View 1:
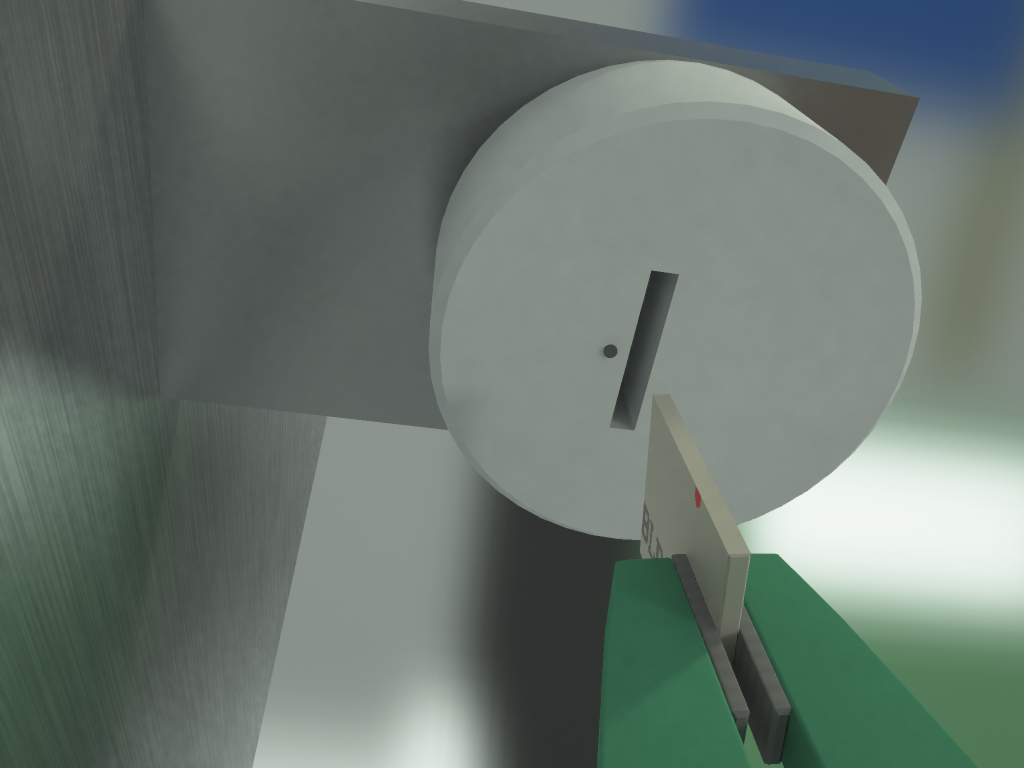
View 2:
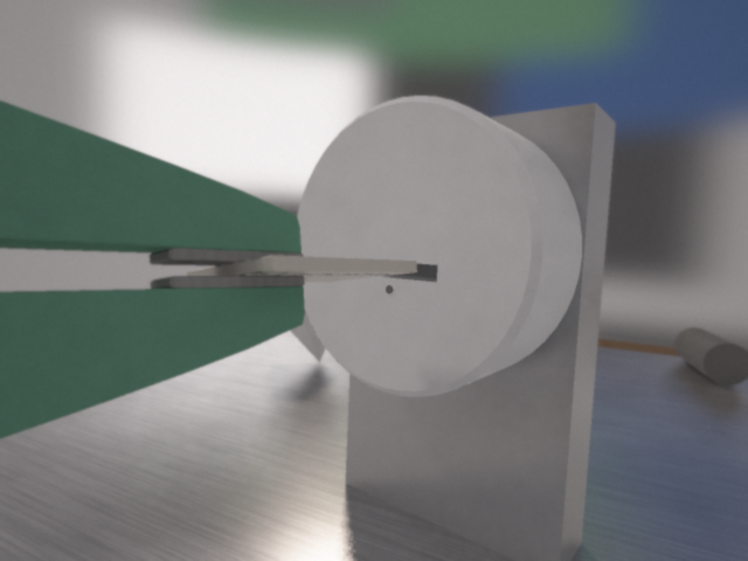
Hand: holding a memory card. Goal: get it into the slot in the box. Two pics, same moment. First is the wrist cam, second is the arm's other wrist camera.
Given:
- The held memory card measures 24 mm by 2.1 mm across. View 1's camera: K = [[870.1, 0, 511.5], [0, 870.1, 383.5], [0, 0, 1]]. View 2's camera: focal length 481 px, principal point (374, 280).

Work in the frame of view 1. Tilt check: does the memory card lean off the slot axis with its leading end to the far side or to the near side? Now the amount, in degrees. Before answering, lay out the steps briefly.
If it were straight, the memory card would be seen about 38° from end-on
It's seen about 35° from end-on
Its back end leans 38 - 35 = 3° to the near side, so its leading end points to the far side
Answer: 3° to the far side

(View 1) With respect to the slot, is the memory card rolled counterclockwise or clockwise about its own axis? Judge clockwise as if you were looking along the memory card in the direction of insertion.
Counterclockwise

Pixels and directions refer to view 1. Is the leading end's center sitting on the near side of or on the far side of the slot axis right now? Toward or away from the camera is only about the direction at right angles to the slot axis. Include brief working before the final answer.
View 1: leading end at (653, 475), slot at (642, 354)
View 2: leading end at (369, 272), slot at (390, 269)
Let g be the gap along the axis, d the offset away from view 1's camera, and s the offset to the right in view 1
s ≈ -3.6 mm
In view 1 it looks 15.3 mm out along the axis: 0.51 g + 0.86 d + 0.02 s = 15.3
In view 2 it looks 4.3 mm out along the axis: 0.59 g - 0.74 d + 0.33 s = 4.3
Solving: g = 18.2 mm, d = 7.1 mm
Answer: Far side

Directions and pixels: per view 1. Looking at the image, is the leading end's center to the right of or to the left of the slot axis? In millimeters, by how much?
3.6 mm left

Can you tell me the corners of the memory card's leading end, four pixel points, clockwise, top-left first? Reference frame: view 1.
(652, 393), (669, 393), (654, 549), (639, 550)

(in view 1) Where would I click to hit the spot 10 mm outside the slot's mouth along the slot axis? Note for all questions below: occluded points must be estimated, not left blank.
(655, 390)

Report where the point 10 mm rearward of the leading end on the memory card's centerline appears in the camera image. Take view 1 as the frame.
(671, 520)

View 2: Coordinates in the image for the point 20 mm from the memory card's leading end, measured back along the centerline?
(288, 271)

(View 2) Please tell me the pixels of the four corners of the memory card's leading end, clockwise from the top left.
(328, 272), (417, 260), (417, 272), (329, 282)

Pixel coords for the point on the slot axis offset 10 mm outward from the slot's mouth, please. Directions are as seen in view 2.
(364, 270)

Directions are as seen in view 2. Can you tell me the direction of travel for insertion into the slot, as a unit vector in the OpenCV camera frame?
[0.62, -0.03, 0.78]

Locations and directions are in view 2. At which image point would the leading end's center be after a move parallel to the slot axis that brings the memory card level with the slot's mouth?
(418, 270)

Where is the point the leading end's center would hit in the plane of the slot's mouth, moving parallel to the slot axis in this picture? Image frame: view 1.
(631, 402)
